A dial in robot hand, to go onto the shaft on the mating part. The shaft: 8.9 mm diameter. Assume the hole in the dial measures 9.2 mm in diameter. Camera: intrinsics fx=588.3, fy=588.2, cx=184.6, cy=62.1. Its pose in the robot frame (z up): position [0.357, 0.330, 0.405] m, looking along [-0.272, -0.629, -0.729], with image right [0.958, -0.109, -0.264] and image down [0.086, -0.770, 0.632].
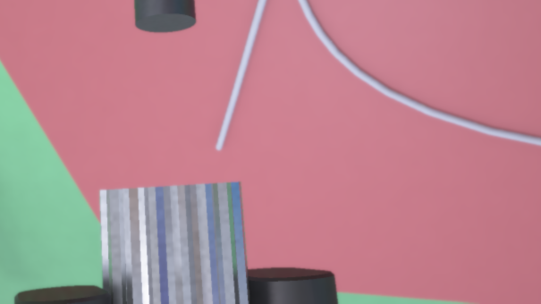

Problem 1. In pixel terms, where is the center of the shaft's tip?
(165, 23)
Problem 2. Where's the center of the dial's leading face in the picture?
(170, 185)
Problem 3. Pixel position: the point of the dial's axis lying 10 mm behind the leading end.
(174, 257)
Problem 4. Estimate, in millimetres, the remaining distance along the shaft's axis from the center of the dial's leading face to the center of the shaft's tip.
22.9 mm
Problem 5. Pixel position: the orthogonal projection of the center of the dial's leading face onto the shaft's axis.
(175, 184)
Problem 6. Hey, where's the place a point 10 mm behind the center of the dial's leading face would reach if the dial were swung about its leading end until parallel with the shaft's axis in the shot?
(174, 258)
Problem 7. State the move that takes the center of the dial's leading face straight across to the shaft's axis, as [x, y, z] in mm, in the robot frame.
[2.1, 4.4, 2.9]
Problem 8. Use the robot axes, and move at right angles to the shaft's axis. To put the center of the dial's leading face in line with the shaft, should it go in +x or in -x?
+x
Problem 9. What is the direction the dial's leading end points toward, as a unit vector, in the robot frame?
[-0.20, 0.63, -0.75]
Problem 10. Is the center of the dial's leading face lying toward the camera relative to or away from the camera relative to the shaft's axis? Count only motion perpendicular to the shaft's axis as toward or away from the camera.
away
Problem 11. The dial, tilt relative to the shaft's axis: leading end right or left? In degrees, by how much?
0°
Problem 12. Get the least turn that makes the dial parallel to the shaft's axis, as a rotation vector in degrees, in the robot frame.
[-2, 0, 1]
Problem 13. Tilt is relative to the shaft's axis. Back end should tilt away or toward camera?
toward
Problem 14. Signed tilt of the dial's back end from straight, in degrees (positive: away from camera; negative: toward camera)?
+2°
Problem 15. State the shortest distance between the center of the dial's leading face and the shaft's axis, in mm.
5.6 mm
